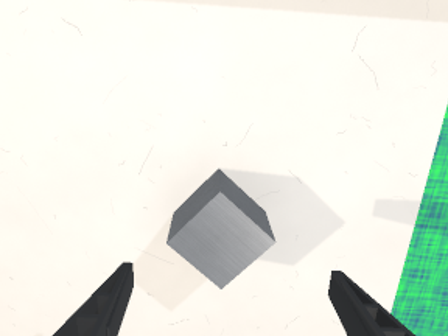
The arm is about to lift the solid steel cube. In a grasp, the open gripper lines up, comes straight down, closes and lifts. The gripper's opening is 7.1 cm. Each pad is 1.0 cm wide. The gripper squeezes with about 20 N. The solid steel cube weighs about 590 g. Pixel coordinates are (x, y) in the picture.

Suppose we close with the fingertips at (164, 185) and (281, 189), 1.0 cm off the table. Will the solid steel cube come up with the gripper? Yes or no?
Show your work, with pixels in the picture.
Way in: clear.
The fingers overlap it by 3.2 cm from their tips.
They meet a corner or a slope.
That's too steep for friction to hold.
Answer: No
